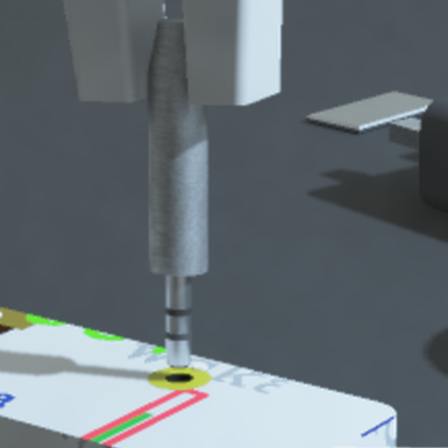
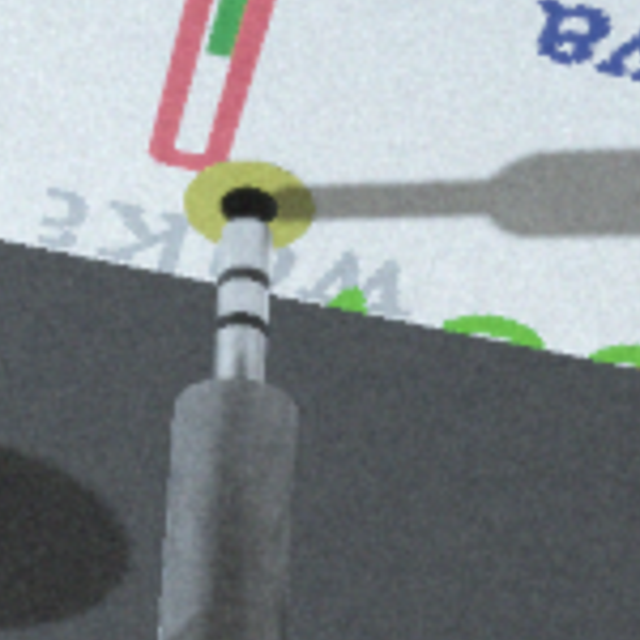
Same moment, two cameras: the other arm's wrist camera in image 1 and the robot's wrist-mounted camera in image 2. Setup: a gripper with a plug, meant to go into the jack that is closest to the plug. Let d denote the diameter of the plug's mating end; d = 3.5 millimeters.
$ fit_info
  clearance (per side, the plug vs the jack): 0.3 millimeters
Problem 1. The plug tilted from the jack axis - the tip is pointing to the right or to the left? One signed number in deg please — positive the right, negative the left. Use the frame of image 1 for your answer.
-1
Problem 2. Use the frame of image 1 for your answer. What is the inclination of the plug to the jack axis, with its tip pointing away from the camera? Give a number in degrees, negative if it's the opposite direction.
-5
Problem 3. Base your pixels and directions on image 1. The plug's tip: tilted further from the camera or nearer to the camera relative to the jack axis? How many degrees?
5 degrees nearer
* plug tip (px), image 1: (178, 366)
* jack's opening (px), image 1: (179, 378)
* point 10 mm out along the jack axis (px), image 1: (177, 311)
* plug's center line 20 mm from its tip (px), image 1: (178, 227)
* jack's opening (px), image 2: (248, 207)
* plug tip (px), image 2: (247, 228)
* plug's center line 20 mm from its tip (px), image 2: (231, 492)
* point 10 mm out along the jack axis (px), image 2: (237, 326)
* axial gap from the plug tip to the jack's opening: 0.2 cm
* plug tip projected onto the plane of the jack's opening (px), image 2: (249, 206)
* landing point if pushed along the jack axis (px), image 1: (179, 378)
